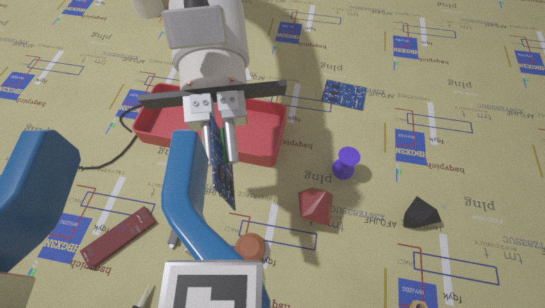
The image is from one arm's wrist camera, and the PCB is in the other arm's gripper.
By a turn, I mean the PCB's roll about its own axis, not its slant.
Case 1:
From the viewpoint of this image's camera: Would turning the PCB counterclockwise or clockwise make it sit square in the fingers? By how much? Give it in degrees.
Clockwise, 12°
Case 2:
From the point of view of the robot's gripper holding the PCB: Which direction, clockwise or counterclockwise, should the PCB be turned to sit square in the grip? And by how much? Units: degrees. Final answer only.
Counterclockwise, 12°
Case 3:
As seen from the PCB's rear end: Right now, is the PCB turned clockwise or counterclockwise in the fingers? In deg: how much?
Clockwise, 12°
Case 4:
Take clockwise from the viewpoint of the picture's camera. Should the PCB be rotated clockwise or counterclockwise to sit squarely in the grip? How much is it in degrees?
Clockwise, 12°
